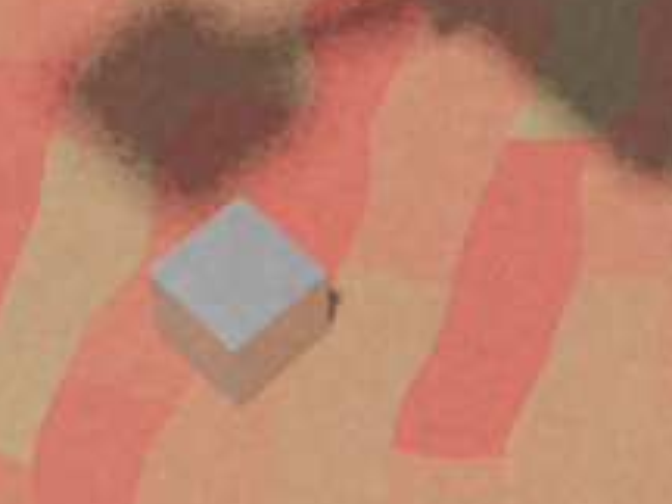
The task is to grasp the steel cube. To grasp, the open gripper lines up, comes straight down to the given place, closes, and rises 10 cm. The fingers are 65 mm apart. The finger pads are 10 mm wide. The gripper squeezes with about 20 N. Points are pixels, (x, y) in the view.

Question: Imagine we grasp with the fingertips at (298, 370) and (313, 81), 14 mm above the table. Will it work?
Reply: No
